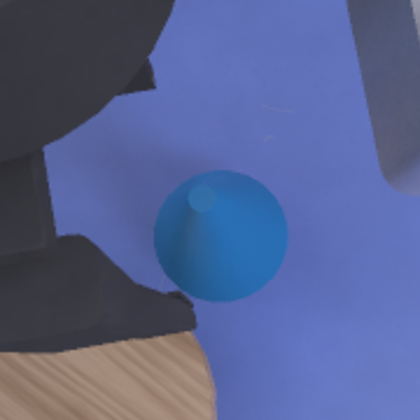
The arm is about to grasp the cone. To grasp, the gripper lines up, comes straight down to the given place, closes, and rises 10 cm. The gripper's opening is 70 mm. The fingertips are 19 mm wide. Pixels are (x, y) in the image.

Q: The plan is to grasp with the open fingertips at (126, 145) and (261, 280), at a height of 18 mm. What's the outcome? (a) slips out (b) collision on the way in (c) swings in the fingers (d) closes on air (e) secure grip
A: e
